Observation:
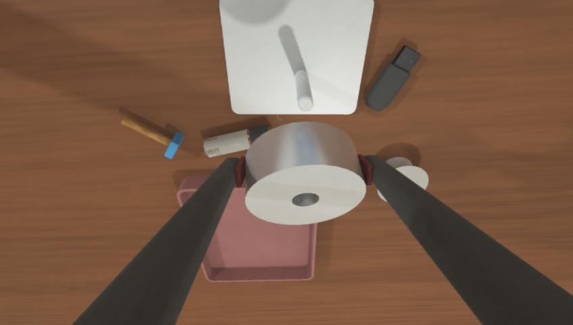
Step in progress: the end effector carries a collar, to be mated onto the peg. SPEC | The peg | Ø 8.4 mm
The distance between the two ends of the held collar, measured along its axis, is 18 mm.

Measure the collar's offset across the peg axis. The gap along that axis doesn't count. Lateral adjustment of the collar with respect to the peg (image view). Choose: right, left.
Right

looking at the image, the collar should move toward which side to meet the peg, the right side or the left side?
the right side

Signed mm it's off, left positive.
5.3 mm

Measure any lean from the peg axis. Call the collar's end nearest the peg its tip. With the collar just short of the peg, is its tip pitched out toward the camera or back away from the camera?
Out toward the camera

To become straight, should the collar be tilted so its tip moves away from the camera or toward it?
It should be tilted so its tip moves away from the camera.

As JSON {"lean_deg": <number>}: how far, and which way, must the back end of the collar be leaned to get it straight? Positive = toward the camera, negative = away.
{"lean_deg": 17.7}
